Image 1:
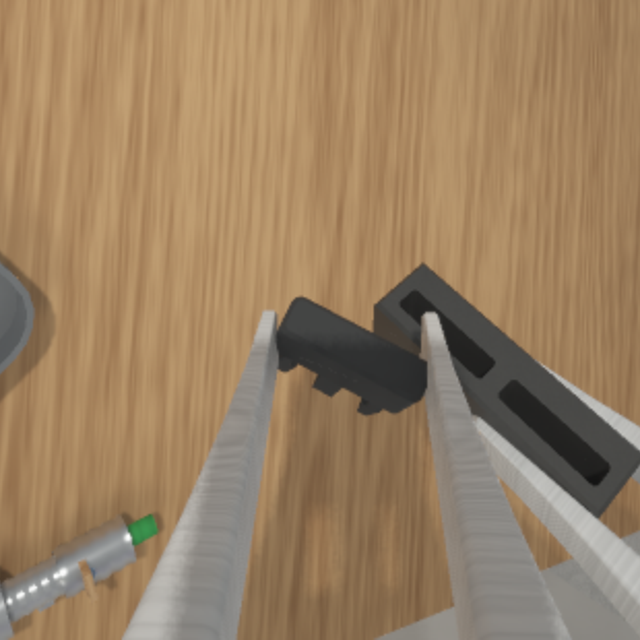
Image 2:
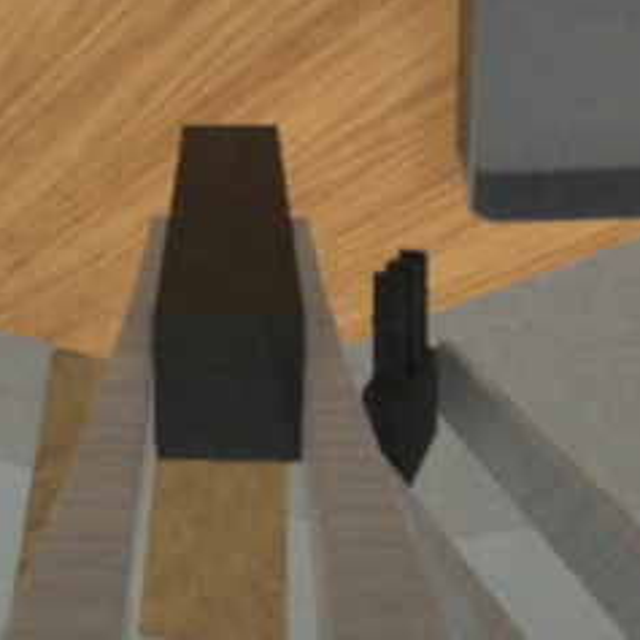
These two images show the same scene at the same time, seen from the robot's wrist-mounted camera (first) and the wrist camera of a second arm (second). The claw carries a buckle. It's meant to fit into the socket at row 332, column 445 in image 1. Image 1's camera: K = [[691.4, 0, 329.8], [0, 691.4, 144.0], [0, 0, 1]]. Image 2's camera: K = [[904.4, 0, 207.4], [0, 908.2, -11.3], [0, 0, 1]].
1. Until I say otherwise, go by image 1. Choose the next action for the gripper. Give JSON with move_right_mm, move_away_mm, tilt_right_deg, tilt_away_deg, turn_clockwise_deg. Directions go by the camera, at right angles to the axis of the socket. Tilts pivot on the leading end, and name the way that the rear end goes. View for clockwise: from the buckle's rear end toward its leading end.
{"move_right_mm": 28.8, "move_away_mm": 19.2, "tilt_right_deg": -12, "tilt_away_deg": 9, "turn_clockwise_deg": 23}
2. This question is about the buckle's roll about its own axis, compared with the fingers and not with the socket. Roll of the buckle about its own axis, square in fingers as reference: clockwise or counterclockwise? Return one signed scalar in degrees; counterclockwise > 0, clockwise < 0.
-24
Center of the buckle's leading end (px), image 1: (326, 381)
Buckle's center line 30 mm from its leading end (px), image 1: (349, 356)
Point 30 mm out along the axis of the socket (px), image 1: (460, 276)
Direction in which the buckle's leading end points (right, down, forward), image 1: [-0.17, 0.48, 0.86]
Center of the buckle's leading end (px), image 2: (402, 261)
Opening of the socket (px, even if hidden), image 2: (239, 270)
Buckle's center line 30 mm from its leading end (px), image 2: (401, 415)
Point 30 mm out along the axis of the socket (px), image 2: (238, 410)
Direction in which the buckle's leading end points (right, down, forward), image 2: [0.02, -1.00, 0.07]
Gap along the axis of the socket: 3.4 mm
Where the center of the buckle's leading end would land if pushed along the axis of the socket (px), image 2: (402, 245)
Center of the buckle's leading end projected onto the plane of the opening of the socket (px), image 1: (326, 386)
